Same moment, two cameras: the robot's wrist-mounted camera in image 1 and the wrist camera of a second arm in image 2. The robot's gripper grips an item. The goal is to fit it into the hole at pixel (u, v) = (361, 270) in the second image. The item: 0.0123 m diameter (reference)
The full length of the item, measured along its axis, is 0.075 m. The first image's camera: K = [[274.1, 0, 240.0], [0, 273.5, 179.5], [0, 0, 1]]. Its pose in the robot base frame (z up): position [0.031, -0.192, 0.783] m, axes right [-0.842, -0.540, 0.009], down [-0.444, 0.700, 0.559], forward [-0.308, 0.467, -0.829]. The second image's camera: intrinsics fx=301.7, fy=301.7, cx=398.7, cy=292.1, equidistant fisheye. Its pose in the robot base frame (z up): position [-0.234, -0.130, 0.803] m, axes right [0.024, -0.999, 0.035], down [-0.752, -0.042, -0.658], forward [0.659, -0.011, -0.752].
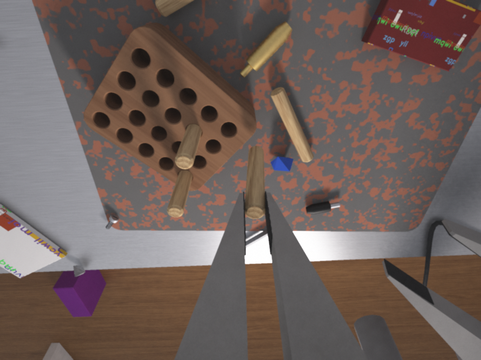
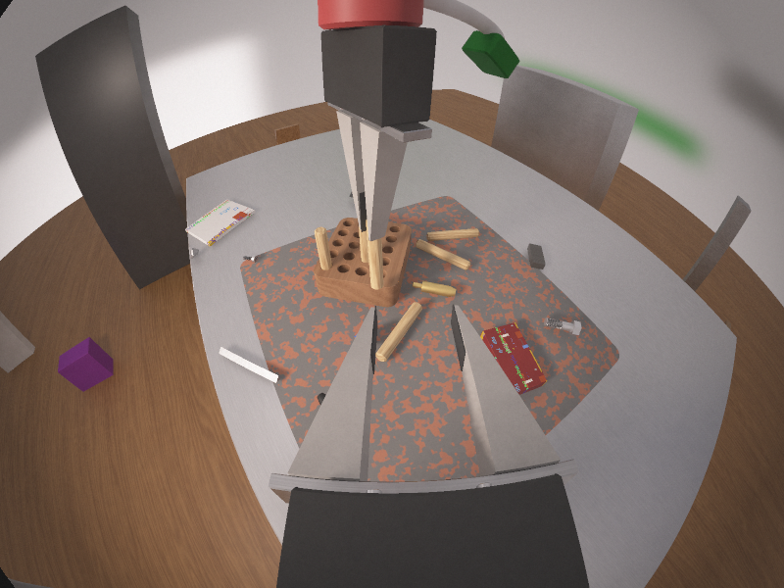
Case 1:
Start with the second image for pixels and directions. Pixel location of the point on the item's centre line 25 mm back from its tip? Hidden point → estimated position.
(376, 266)

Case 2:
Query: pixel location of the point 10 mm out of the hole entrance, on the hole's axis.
(361, 263)

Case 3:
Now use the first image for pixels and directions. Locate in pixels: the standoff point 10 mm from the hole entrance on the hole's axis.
(212, 152)

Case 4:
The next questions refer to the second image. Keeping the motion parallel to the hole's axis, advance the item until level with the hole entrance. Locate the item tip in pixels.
(377, 292)

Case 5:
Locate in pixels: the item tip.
(377, 286)

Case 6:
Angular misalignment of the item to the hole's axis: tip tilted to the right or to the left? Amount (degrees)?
Right, 1 degree

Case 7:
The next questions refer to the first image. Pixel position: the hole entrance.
(213, 146)

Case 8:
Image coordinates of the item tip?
(256, 151)

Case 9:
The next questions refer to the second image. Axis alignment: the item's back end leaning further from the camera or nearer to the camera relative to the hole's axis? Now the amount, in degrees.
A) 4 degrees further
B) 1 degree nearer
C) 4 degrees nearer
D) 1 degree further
A

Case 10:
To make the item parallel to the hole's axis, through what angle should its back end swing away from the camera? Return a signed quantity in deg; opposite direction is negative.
-4

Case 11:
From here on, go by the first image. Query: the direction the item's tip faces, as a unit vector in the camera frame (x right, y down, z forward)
[0.06, -0.55, 0.83]

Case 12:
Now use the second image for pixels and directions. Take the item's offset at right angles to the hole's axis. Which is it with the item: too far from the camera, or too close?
Too close to the camera, 31.9 mm.

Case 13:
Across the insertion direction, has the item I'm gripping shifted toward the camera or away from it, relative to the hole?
It has shifted toward the camera.

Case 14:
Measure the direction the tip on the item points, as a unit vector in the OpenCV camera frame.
[0.00, 0.70, 0.71]

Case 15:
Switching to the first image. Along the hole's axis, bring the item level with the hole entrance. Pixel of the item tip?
(255, 146)

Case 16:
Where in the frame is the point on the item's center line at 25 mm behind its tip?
(255, 167)

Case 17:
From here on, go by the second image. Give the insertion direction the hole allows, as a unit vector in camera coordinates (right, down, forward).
[-0.04, 0.66, 0.75]
